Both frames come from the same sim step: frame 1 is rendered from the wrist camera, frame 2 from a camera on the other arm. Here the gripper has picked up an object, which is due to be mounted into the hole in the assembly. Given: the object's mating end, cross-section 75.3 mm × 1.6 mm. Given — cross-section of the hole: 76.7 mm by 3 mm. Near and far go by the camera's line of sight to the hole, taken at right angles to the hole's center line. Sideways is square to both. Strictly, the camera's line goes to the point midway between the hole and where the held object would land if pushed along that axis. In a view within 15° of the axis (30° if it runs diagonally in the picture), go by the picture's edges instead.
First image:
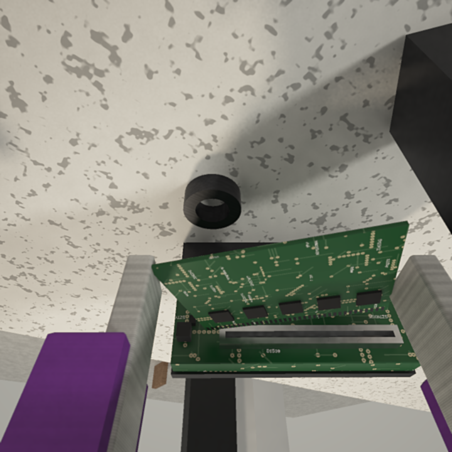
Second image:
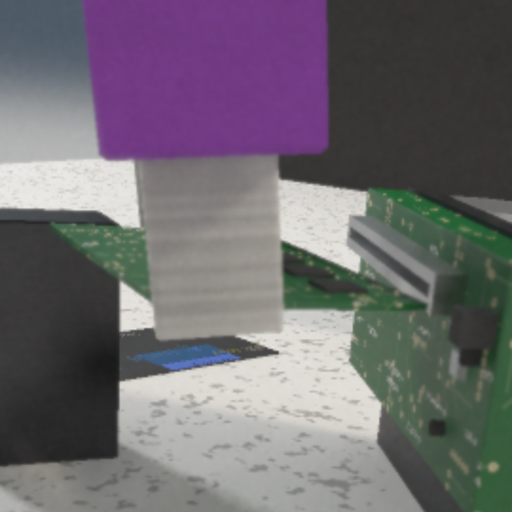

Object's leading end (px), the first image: (291, 319)
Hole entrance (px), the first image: (309, 334)
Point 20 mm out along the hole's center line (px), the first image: (320, 315)
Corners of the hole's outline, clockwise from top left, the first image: (226, 331), (392, 330), (394, 337), (226, 337)
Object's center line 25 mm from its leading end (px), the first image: (282, 293)
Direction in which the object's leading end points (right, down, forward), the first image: [0.29, 0.60, 0.75]
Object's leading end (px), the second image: (338, 267)
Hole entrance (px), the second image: (383, 257)
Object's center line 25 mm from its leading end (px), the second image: (238, 264)
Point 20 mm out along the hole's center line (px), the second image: (302, 251)
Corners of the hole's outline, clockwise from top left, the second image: (350, 226), (429, 283), (427, 298), (349, 237)
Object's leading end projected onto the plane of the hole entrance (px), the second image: (394, 271)
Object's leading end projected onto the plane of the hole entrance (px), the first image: (286, 331)
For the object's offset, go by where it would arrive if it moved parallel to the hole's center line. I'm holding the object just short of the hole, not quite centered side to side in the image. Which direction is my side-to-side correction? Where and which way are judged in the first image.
Rightward.
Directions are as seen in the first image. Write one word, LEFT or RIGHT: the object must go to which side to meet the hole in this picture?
RIGHT
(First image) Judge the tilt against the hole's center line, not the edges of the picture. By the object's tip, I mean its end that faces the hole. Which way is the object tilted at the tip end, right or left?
Right
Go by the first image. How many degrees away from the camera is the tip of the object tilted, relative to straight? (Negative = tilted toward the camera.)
10°
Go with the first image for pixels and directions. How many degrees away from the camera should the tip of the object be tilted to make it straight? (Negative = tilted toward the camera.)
-10°
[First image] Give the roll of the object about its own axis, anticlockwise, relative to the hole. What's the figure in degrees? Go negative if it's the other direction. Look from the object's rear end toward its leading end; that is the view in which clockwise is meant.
0
